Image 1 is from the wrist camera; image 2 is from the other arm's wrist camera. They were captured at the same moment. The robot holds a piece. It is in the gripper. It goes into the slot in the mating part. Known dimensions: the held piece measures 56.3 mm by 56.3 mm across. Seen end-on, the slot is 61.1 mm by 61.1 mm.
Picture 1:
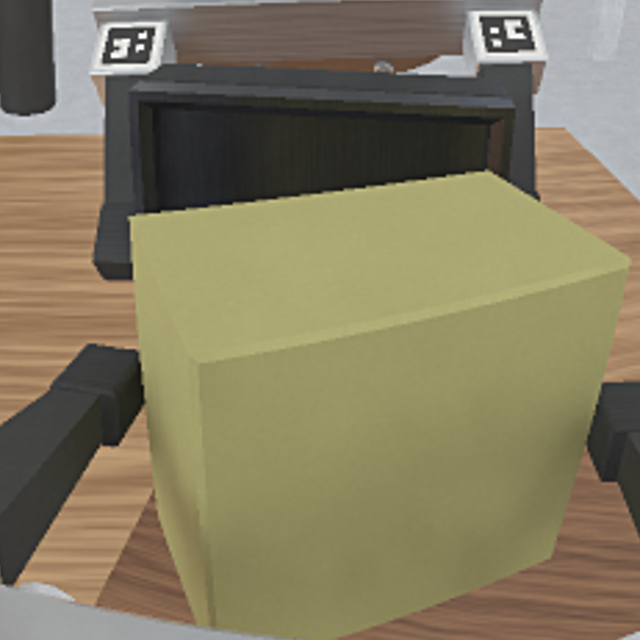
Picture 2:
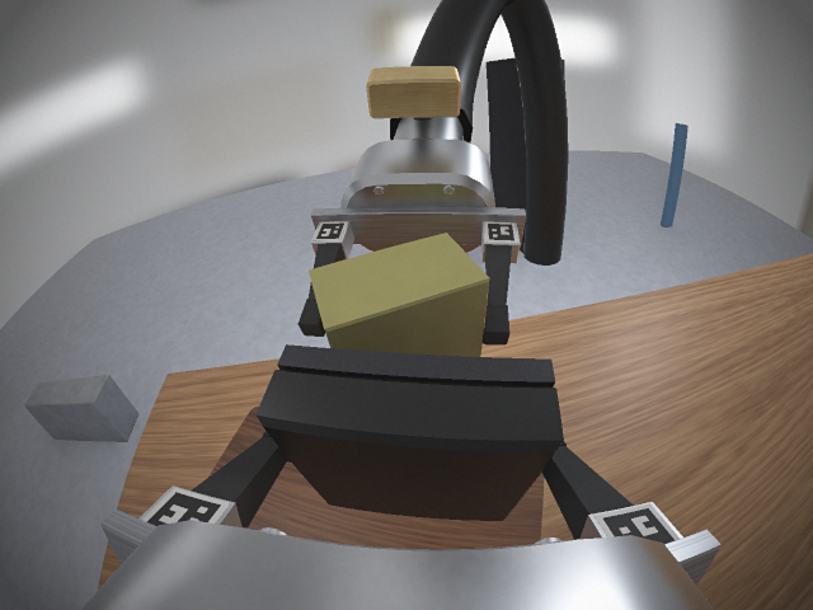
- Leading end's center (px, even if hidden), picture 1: [316, 352]
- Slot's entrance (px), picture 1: [313, 275]
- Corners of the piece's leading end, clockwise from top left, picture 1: [134, 218], [481, 174], [445, 438], [161, 508]
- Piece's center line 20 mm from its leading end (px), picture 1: [371, 427]
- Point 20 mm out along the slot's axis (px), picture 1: [301, 332]
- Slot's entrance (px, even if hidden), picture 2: [418, 421]
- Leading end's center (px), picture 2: [417, 360]
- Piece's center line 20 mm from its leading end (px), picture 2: [398, 325]
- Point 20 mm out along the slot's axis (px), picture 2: [424, 372]
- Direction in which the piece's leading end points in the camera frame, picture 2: [0.35, 0.61, -0.71]
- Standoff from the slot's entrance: 25.2 mm
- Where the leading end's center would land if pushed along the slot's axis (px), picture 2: [408, 421]
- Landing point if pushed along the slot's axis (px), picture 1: [330, 278]

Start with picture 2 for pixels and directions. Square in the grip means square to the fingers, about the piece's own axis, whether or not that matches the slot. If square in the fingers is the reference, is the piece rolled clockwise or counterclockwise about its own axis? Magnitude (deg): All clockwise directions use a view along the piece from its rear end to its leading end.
0°

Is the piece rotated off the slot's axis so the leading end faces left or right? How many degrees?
28° right

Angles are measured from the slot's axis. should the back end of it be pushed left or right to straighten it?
right

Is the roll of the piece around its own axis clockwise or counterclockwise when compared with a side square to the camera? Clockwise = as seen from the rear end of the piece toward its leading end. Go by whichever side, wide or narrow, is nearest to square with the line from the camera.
Counterclockwise

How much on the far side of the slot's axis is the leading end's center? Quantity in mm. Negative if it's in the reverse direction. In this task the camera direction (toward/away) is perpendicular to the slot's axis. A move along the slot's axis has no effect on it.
0.7

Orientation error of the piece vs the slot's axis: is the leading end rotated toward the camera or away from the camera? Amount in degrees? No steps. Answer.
4° toward

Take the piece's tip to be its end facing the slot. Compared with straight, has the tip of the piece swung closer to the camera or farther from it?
closer

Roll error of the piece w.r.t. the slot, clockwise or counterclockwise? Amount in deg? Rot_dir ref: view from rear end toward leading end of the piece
1° clockwise

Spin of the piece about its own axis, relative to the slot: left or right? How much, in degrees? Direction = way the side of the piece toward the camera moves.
1° left

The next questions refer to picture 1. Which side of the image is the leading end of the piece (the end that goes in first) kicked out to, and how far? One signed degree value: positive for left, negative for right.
28°

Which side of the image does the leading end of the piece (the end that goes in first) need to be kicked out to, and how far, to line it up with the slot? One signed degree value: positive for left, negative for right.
-28°
